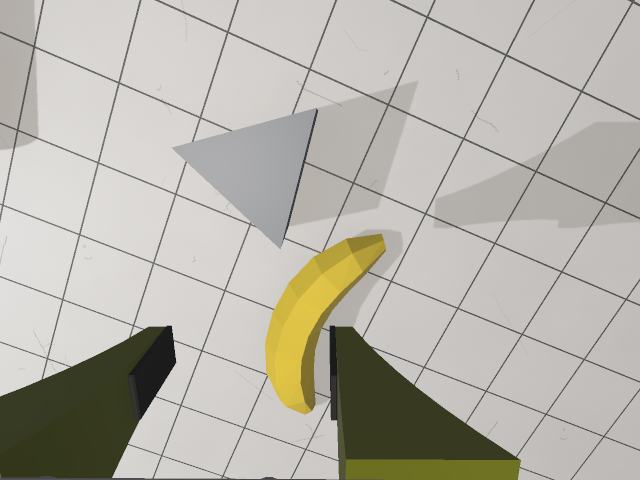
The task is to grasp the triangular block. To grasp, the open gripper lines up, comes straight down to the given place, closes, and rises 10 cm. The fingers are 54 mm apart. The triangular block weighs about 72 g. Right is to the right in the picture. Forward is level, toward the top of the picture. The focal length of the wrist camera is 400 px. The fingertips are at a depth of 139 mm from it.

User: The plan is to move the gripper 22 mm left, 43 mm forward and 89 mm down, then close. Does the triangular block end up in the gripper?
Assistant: No
